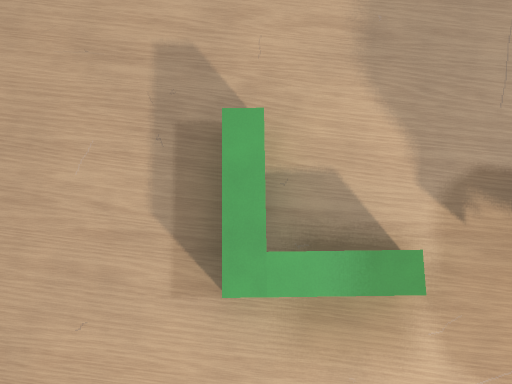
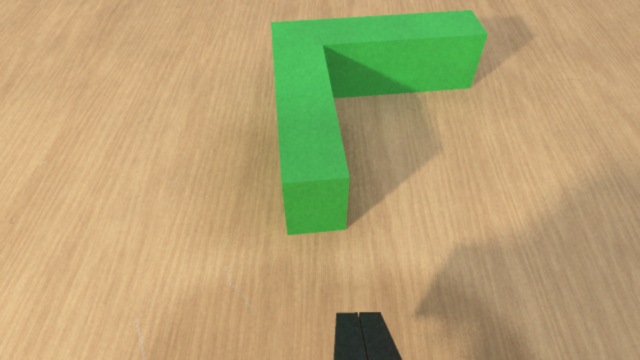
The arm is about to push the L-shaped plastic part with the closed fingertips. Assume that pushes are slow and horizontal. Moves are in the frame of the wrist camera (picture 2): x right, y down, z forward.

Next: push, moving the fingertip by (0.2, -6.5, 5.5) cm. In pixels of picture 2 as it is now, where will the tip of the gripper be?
(351, 119)

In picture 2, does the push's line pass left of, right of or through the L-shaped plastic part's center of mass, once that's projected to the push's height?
Through it

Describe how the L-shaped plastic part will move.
It slides along with almost no turn.
